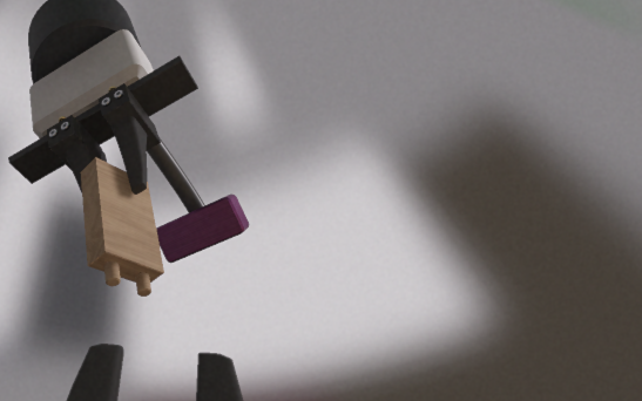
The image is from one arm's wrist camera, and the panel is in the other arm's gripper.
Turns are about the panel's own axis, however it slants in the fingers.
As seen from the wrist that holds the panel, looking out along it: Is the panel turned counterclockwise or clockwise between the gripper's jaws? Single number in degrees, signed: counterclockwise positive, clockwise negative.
-22
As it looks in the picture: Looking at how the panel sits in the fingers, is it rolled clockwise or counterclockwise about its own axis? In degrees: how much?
22° counterclockwise
